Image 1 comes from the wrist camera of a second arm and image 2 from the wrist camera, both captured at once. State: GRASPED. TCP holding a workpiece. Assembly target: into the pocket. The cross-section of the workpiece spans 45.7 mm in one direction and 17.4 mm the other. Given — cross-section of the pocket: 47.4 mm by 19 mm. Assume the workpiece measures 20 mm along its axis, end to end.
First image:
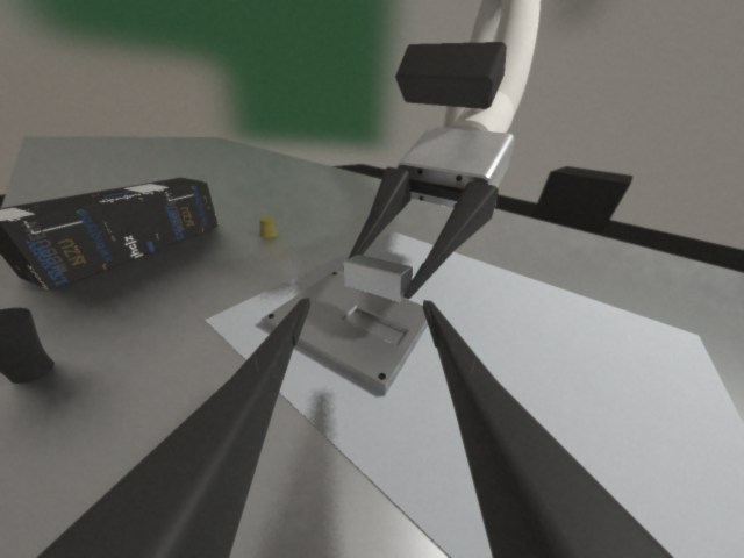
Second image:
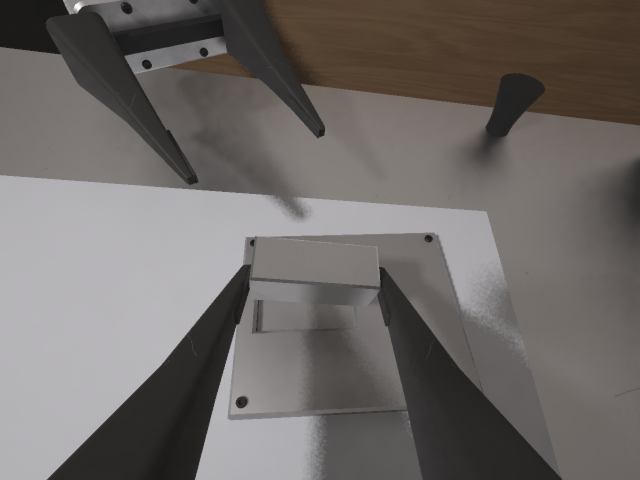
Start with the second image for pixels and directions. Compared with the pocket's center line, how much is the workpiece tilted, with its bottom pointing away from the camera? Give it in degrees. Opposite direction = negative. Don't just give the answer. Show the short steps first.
If it were straight, the workpiece would be seen about 27° from end-on
It's seen about 24° from end-on
Its top leans 27 - 24 = 3° nearer to the camera, so its bottom points further from the camera
=> +3
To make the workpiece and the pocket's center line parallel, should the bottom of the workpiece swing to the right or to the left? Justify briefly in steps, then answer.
Bottom at [310, 283]
20 mm back along its center line: [317, 261]
If it were straight, that would be at [310, 258]
The difference has a component of 7.2 px to the right
At about 2.81 px/mm, that's 7.2 / 2.81 = 2.6 mm
Its top leans asin(2.6 / 20) = 7° that way, so its bottom points to the left
=> right
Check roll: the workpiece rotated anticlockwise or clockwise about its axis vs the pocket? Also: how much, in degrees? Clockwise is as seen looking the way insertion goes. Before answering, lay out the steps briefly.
Across its bottom, its midline runs from [255, 279] to [362, 287]
Matched to the pocket, that would run from [255, 282] to [362, 284]
So it's rolled about 3° clockwise
=> 3° clockwise
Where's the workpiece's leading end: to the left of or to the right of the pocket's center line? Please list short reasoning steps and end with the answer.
Bottom at [310, 283], pocket at [305, 309]
Gap along the axis ≈ 30.9 mm
Pushed straight in, it lands at [310, 311]
Its miss has a component of 4.6 px to the right
Scale that way ≈ 2.05 px/mm
Offset = 4.6 / 2.05 = 2.2 mm
=> right
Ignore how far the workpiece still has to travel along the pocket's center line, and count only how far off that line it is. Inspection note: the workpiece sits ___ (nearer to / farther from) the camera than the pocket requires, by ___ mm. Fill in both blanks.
Nearer to, 1.4 mm
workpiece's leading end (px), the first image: [377, 289]
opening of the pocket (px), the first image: [375, 323]
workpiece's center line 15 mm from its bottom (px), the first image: [377, 270]
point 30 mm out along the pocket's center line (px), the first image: [378, 292]
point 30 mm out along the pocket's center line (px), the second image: [304, 281]
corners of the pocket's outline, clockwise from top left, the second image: [257, 293], [351, 289], [355, 326], [255, 330]
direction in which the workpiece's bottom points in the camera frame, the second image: [-0.16, 0.50, 0.85]
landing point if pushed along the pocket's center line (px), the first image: [374, 321]
